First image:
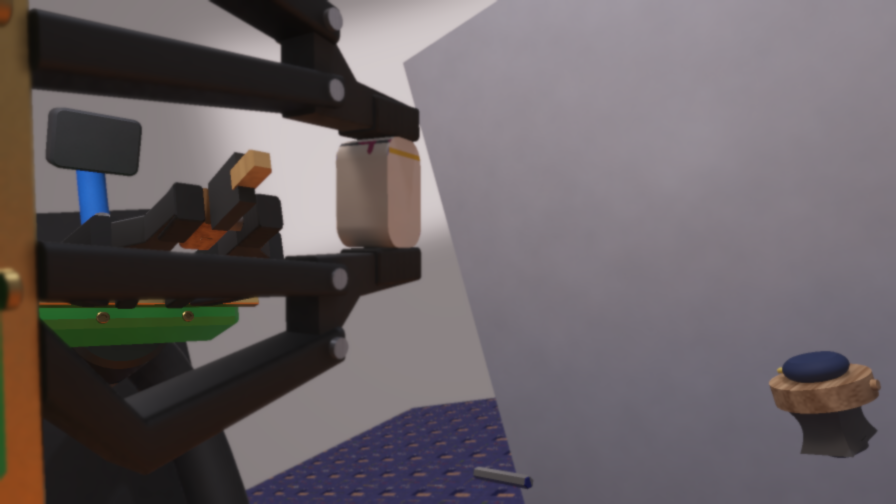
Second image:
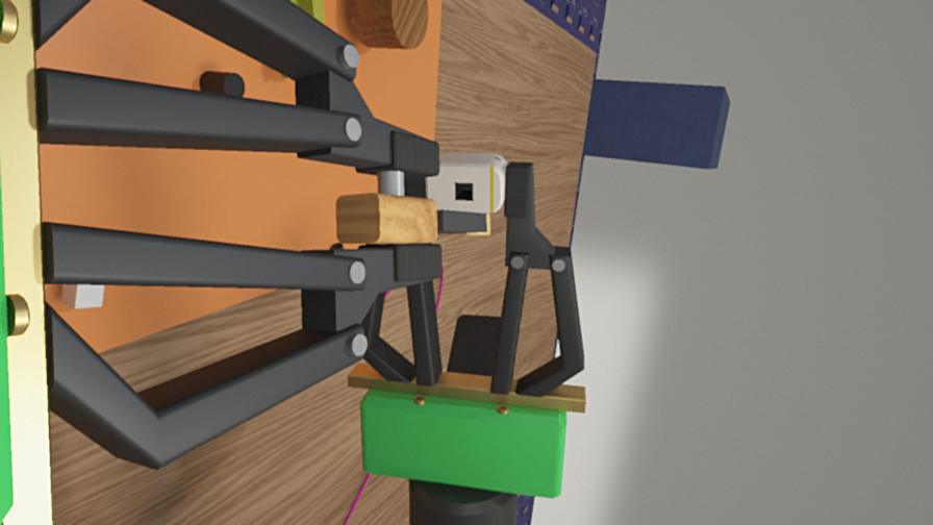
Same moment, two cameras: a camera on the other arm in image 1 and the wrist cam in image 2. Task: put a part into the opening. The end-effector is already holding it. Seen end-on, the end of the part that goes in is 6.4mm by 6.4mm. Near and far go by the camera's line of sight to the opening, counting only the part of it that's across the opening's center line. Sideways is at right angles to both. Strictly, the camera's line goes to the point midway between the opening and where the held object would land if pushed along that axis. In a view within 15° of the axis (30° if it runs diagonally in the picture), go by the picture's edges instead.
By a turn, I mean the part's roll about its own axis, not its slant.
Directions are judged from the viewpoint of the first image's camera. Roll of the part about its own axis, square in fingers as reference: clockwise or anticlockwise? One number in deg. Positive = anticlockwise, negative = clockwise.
0
